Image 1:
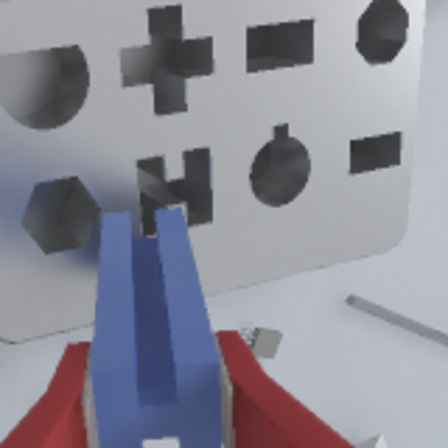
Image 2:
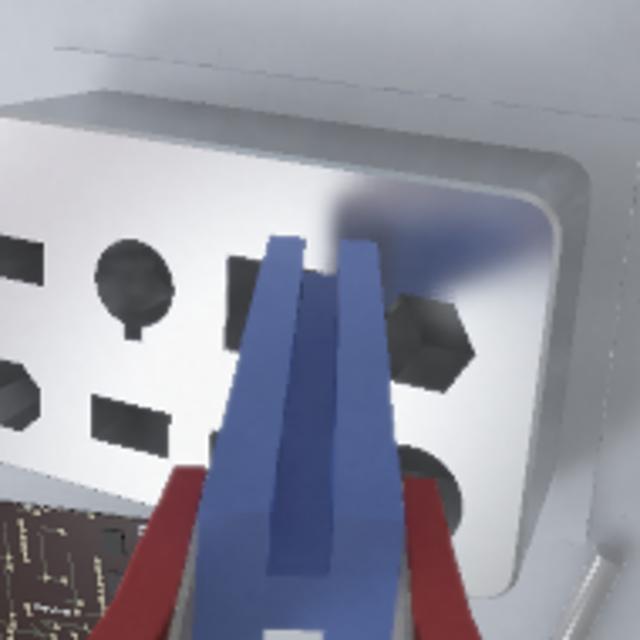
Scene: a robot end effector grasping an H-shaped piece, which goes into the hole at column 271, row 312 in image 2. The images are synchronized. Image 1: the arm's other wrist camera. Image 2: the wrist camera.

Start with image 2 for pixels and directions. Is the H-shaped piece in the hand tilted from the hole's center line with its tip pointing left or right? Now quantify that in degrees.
left, 21°
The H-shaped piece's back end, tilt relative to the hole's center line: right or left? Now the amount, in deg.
right, 21°
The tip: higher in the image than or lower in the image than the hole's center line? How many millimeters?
higher, 9.4 mm
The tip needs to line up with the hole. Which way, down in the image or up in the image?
down
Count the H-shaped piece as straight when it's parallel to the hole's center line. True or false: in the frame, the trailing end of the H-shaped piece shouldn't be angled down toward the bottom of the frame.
True
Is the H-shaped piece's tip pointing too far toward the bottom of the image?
No
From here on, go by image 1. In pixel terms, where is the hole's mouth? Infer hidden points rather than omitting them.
(176, 192)
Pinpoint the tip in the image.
(145, 248)
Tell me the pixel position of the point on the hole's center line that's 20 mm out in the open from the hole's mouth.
(208, 210)
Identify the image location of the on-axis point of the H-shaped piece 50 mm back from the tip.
(151, 322)
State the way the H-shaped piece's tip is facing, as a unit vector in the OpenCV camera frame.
[-0.04, -0.45, 0.89]
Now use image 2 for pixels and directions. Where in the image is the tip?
(319, 289)
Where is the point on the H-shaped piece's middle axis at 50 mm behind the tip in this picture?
(310, 410)
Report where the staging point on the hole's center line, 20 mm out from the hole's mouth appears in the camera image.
(226, 344)
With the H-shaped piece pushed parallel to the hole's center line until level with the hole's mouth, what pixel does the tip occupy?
(336, 276)
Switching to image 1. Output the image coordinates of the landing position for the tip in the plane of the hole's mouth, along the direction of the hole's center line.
(132, 239)
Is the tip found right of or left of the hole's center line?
left
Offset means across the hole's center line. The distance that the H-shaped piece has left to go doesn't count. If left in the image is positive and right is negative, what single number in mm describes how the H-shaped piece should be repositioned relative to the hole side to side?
-13.2 mm
